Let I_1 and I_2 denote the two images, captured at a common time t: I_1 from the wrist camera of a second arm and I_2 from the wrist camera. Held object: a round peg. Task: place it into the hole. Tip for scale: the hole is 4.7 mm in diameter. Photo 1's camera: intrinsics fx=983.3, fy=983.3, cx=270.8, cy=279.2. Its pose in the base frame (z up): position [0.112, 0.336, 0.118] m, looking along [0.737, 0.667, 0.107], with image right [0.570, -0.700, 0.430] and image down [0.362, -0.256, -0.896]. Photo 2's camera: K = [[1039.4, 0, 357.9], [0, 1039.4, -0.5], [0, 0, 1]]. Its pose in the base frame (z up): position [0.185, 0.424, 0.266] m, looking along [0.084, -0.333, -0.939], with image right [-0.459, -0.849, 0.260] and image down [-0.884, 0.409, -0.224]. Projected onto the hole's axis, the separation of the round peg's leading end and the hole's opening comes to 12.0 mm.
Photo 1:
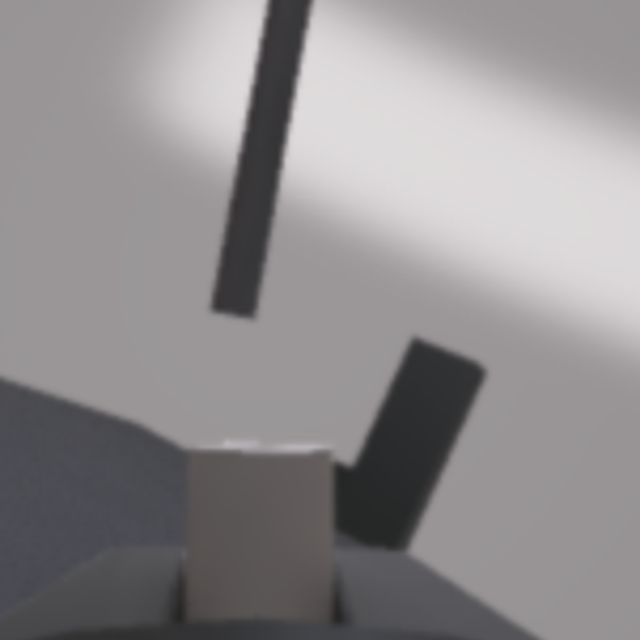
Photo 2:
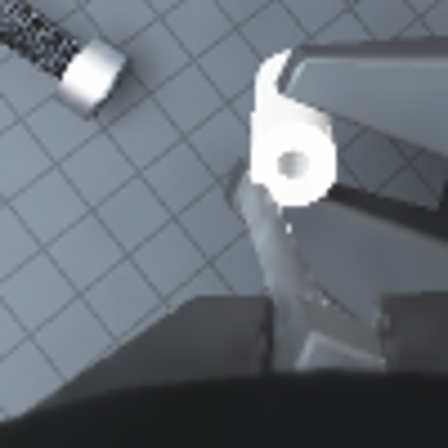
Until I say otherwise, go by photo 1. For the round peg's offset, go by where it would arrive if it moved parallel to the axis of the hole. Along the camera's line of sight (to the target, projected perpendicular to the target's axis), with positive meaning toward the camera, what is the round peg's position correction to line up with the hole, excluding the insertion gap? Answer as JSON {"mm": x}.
{"mm": 5}
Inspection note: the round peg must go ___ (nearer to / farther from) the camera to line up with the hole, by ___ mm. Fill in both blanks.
Nearer to, 5 mm
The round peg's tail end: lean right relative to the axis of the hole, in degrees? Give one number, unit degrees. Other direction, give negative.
9
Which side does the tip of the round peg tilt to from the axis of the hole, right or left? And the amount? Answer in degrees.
left, 9°
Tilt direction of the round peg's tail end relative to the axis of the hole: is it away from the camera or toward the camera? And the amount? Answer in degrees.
toward, 2°
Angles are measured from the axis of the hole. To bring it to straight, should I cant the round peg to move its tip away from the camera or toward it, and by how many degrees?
Tip toward the camera, 2°
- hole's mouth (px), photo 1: (260, 447)
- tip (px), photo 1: (232, 315)
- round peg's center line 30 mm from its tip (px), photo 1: (288, 10)
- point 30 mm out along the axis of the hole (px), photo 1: (265, 116)
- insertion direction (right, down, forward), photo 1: [-0.01, 0.99, -0.12]
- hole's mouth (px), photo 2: (293, 164)
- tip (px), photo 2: (256, 197)
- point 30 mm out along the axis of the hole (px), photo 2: (297, 244)
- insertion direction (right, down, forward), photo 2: [-0.08, -0.16, 0.98]
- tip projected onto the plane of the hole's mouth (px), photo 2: (257, 169)
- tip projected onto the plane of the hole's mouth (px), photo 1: (230, 444)
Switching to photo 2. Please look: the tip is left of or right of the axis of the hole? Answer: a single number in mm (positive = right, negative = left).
-5
